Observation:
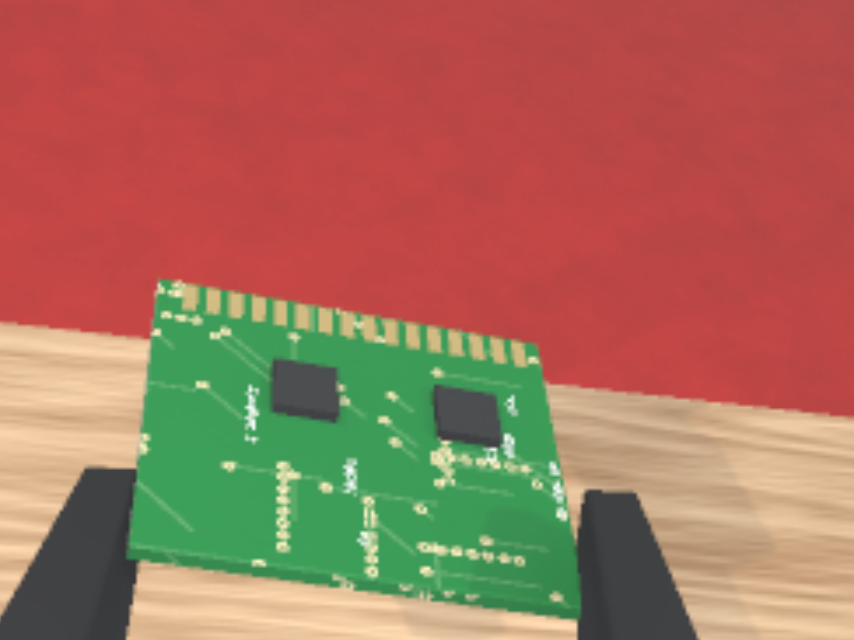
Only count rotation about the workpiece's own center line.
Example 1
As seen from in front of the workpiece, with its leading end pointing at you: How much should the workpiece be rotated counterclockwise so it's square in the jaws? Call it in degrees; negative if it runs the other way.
-11

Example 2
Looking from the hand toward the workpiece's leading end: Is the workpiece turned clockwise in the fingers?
yes

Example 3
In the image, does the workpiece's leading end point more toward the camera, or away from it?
away

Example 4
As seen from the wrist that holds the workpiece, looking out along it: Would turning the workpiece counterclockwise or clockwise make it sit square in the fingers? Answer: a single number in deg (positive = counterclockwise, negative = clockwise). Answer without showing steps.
11
